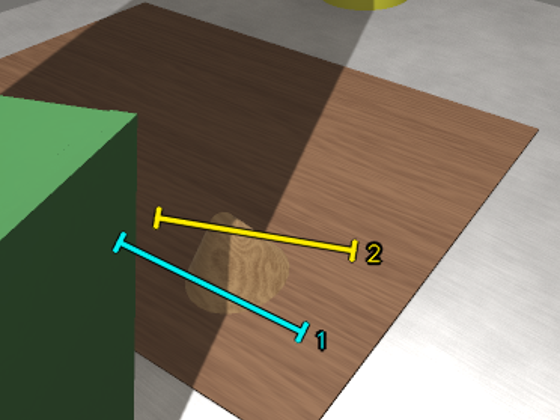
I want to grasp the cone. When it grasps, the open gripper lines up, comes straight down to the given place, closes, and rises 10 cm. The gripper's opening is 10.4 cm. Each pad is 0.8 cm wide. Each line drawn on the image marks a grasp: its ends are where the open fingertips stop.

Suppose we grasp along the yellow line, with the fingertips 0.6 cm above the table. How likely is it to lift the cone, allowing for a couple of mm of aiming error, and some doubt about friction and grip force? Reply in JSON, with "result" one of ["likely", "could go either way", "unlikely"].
{"result": "unlikely"}
